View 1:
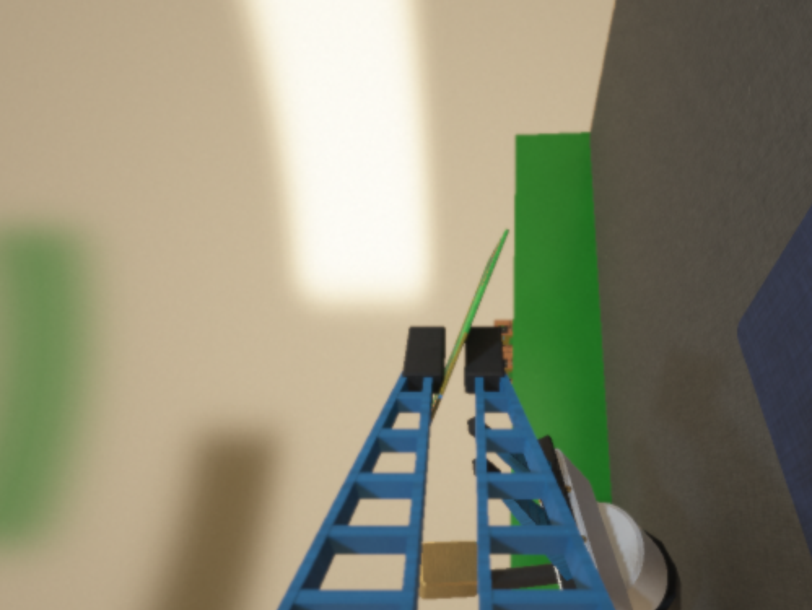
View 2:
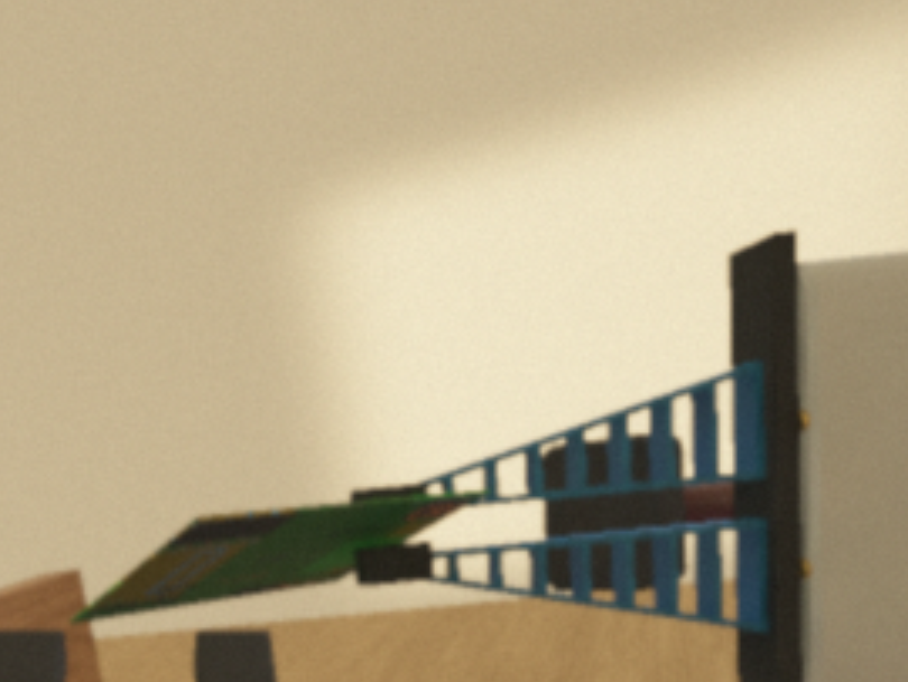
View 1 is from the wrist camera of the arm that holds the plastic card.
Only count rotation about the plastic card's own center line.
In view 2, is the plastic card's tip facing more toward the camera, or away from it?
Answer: toward

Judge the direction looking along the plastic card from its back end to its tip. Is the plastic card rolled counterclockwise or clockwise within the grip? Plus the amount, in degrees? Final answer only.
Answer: clockwise, 21.9°
